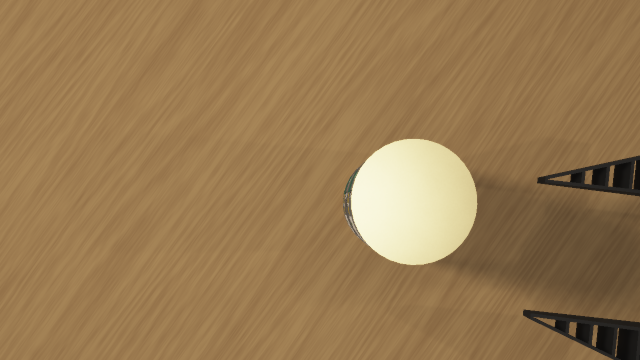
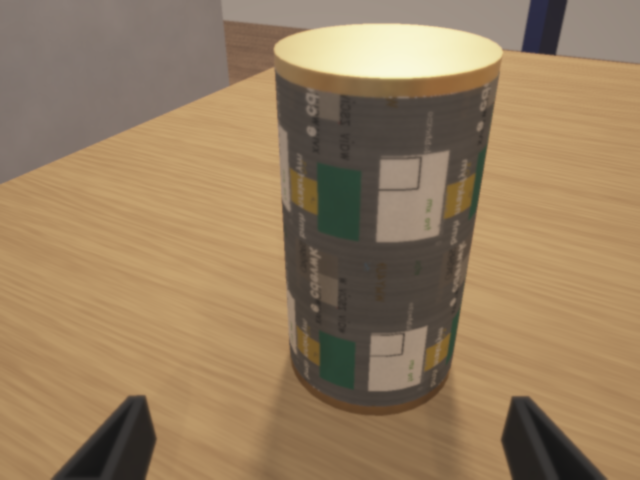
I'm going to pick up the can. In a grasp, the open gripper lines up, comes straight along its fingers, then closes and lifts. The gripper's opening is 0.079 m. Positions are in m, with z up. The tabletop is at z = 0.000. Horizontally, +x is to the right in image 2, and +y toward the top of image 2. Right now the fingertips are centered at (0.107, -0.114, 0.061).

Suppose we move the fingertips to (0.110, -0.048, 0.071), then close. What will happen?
A finger hits the can on the way in.

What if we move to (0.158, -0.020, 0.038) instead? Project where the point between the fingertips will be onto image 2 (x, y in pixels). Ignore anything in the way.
(456, 262)

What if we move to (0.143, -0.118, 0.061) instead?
(496, 432)
